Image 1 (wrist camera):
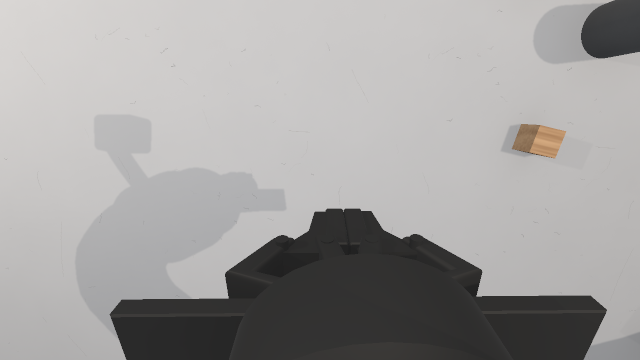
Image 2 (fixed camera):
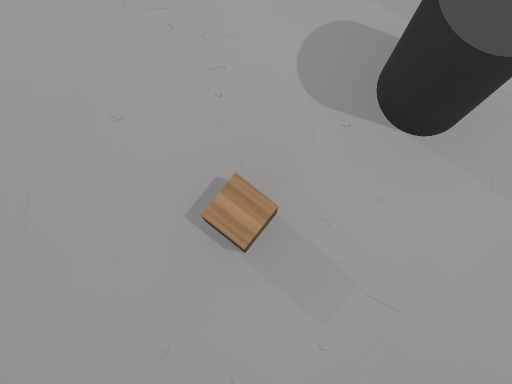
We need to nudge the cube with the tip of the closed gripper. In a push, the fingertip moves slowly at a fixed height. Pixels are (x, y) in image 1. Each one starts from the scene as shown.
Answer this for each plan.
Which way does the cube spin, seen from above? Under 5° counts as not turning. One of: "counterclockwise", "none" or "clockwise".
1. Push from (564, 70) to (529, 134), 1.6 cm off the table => counterclockwise
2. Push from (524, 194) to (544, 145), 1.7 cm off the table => counterclockwise
